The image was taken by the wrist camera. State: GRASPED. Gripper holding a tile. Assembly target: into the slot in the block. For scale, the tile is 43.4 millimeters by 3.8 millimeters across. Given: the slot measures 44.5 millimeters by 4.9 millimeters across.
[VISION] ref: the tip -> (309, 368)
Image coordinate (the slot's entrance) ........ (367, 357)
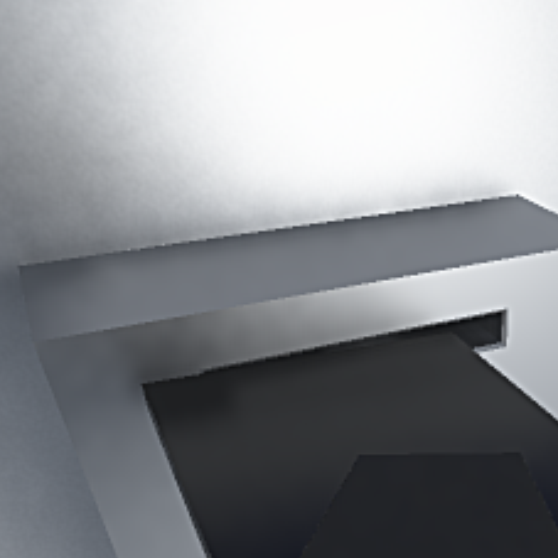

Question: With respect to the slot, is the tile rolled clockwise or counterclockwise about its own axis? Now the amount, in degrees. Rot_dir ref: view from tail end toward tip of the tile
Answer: 2.2 degrees clockwise
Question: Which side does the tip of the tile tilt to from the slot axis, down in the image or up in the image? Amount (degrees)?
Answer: 0.0 degrees
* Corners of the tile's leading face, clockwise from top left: (141, 383), (451, 331), (450, 356), (148, 410)
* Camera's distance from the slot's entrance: 11.5 cm
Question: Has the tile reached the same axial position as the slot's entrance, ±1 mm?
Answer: Yes
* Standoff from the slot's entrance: 0.2 mm
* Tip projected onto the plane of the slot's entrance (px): (309, 368)
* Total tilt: 0.0 degrees
